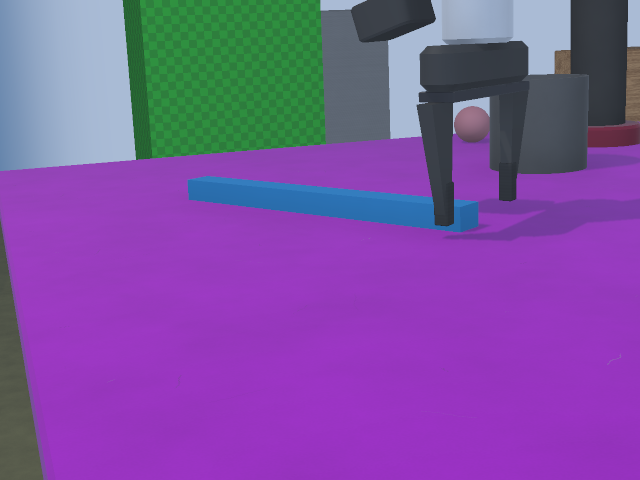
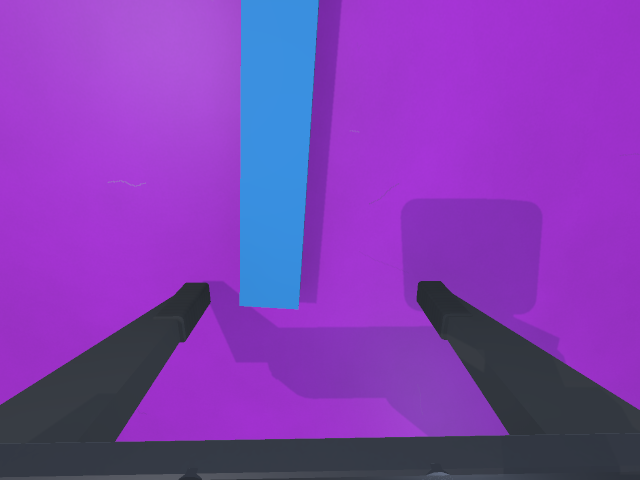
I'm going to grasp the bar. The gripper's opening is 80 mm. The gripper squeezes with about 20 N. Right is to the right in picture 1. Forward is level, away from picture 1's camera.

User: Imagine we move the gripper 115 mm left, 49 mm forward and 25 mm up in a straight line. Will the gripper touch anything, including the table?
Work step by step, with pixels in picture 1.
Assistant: Path of the gripper's tip: (477, 211) to (296, 168)
Height above the table: 8 mm to 33 mm
Nothing is in the way.
Answer: No.
